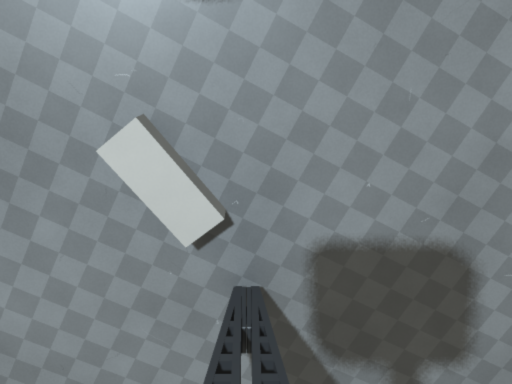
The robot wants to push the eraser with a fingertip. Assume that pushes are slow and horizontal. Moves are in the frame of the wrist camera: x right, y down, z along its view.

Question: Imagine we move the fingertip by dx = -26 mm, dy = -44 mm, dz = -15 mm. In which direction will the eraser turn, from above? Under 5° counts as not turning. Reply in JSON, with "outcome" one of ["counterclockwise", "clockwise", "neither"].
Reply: {"outcome": "neither"}

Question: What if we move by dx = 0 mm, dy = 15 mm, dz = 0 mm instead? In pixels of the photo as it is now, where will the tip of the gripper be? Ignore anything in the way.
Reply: (246, 332)

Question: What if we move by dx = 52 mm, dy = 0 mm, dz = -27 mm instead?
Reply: (379, 317)

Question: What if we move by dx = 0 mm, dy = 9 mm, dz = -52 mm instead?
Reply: (242, 371)
